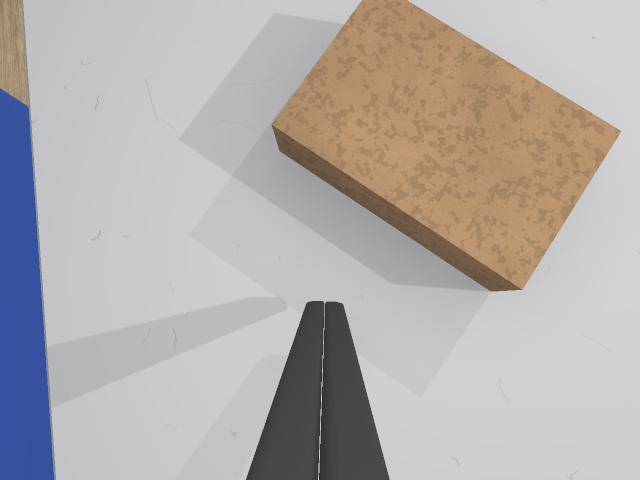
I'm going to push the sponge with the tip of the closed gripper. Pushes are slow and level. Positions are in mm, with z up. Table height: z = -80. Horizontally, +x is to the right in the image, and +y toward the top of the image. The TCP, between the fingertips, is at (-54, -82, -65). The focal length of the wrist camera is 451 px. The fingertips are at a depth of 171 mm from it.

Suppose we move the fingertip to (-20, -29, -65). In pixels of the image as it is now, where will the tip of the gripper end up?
(410, 170)

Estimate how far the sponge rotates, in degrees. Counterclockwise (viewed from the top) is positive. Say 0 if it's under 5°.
0

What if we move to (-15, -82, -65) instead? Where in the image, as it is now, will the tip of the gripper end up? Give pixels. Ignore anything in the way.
(426, 305)

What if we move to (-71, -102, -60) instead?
(276, 361)
